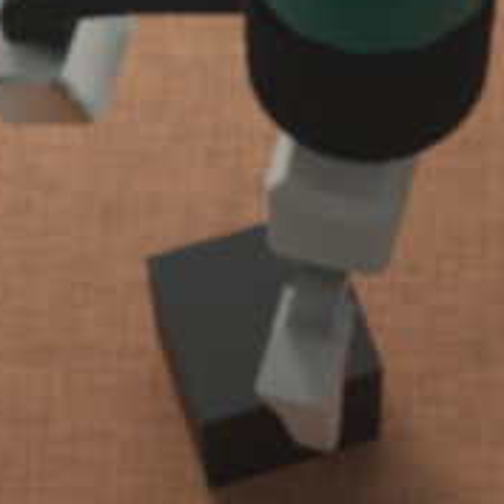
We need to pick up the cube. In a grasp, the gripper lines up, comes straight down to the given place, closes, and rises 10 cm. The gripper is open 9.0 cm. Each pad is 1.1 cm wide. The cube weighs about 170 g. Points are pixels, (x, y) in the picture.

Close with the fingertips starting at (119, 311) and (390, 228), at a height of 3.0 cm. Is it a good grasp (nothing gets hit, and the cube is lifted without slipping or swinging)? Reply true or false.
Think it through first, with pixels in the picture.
Way in: clear.
The fingers overlap it by 2.8 cm from their tips.
Width at the pads: 5.7 cm
Once gripped, the pads press on it head-on.
Weight: about 170 g
Center of mass: (265, 350), 2.7 cm horizontally from the middle of where it's gripped
The pads can hold that.
Answer: true
